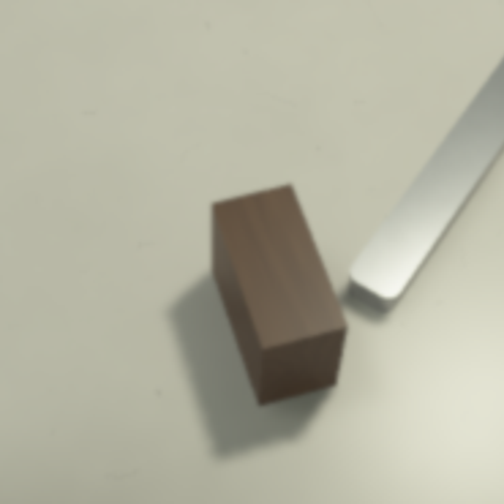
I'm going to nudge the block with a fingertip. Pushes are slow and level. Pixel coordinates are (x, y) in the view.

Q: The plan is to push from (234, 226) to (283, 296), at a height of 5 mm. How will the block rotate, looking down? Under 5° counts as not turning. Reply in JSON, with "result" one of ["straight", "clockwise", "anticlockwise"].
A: {"result": "clockwise"}
